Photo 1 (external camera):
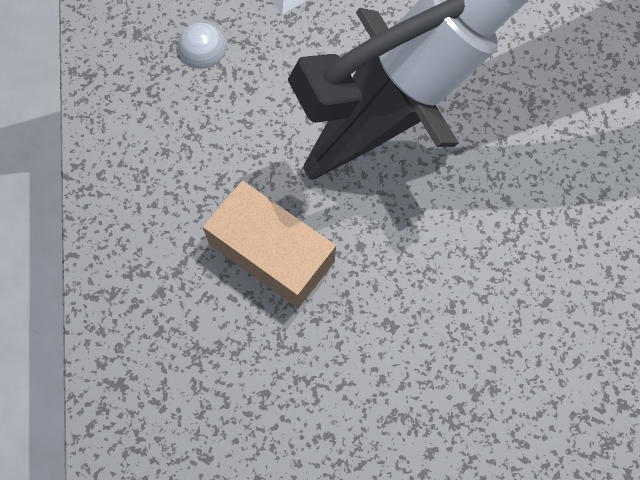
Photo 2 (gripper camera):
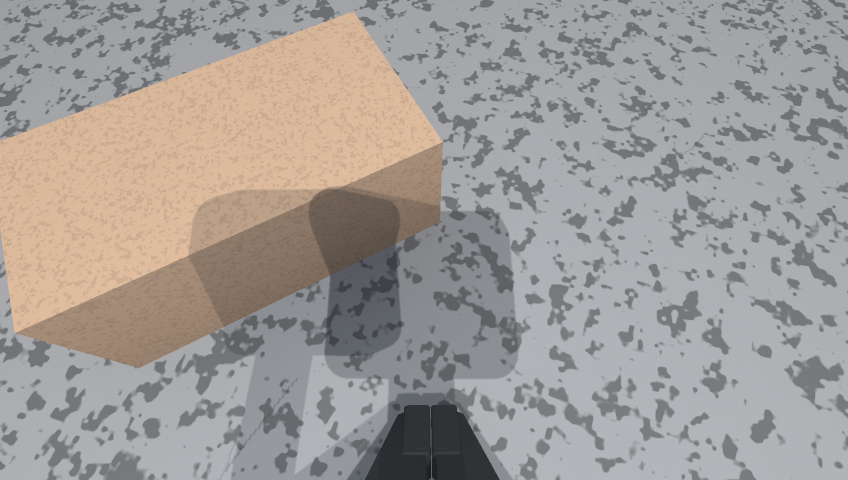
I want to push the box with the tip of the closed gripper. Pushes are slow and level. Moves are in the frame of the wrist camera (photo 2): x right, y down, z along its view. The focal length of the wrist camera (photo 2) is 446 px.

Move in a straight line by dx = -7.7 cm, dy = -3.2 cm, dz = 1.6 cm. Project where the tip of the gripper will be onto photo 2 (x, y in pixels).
(153, 279)

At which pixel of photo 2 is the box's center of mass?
(246, 189)

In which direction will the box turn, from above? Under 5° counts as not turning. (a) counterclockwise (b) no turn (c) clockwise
c

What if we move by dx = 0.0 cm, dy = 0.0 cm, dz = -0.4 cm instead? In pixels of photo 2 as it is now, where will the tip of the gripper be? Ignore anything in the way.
(430, 423)

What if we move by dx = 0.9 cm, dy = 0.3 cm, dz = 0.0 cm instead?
(468, 430)
